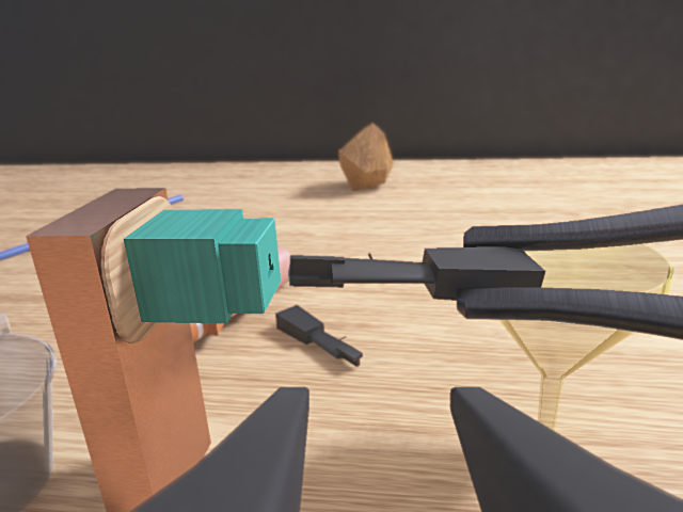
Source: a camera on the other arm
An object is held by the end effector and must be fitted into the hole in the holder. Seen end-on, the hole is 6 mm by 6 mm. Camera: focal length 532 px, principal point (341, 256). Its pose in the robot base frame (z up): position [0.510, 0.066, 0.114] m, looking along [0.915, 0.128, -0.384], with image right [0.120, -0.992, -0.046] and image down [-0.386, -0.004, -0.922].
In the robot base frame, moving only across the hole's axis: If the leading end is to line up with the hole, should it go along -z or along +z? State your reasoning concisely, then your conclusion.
Move toward the bottom of the picture ≈ -1.0 mm, along [-0.41, 0.00, -0.91]
Move to the far side ≈ 26.2 mm, along [0.91, 0.00, -0.41]
z: -1.0 × -0.91 + 26.2 × -0.41 = -9.8 mm
So: -z
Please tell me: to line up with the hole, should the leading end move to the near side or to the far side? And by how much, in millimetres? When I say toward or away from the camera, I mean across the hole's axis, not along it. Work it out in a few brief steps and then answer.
Leading end at (289, 268), hole at (270, 264)
Gap along the axis ≈ 11.3 mm
Pushed straight in, it lands at (239, 268)
Its miss has a component of 30.7 px to the near side
Scale that way ≈ 1.17 px/mm
Offset = 30.7 / 1.17 = 26.2 mm
So: 26.2 mm to the far side
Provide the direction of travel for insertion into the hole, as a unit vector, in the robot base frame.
[0.00, 1.00, 0.00]
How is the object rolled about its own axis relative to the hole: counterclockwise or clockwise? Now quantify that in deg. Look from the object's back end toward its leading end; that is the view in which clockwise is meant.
1 deg counterclockwise
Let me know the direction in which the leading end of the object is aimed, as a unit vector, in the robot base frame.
[-0.26, 0.96, 0.14]
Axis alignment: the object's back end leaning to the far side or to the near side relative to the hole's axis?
Far side
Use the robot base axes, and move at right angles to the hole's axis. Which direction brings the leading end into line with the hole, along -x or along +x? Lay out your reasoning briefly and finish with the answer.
Move toward the bottom of the picture ≈ -1.0 mm, along [-0.41, 0.00, -0.91]
Move to the far side ≈ 26.2 mm, along [0.91, 0.00, -0.41]
x: -1.0 × -0.41 + 26.2 × 0.91 = 24.3 mm
So: +x
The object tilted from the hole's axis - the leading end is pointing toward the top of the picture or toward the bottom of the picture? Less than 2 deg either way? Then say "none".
none
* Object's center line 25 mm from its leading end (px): (400, 271)
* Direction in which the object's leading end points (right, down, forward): [-0.99, -0.03, -0.17]
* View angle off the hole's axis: 75 deg
